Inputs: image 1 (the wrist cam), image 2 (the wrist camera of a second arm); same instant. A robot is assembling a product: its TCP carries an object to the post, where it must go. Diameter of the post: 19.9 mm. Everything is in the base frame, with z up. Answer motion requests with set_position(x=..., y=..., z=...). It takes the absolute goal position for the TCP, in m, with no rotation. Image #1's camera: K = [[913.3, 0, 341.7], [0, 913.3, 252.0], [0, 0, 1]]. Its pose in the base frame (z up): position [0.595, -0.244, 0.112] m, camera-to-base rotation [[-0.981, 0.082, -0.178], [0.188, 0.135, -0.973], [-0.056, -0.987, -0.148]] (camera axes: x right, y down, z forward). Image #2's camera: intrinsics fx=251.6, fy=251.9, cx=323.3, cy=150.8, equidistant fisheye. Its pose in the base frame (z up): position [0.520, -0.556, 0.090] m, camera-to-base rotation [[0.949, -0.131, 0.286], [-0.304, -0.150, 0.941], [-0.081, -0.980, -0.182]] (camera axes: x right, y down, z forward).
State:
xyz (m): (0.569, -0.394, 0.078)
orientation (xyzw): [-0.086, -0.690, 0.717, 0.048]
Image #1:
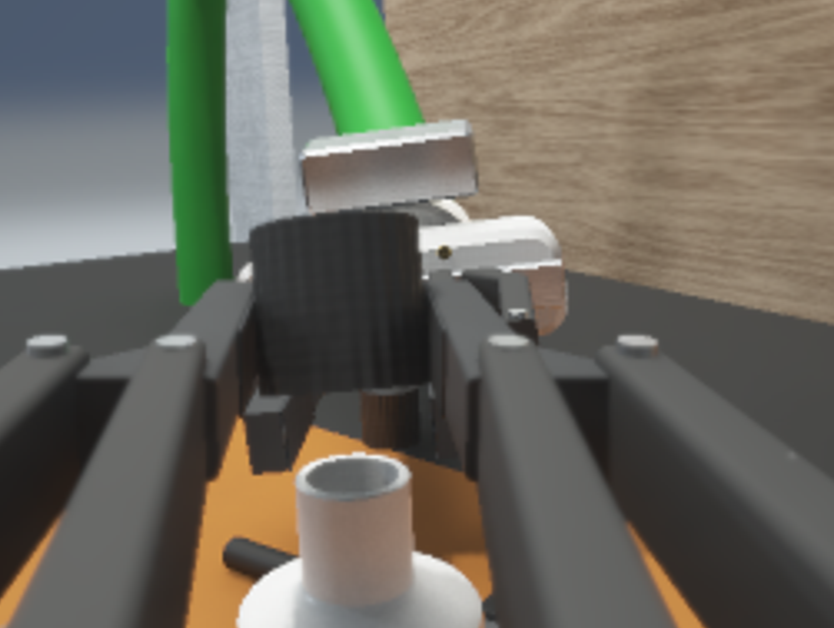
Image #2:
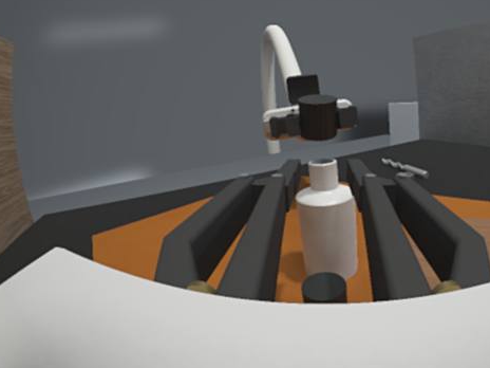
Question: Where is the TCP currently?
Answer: (0.569, -0.394, 0.078)
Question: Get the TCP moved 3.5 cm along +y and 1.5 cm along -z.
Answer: set_position(x=0.569, y=-0.359, z=0.063)
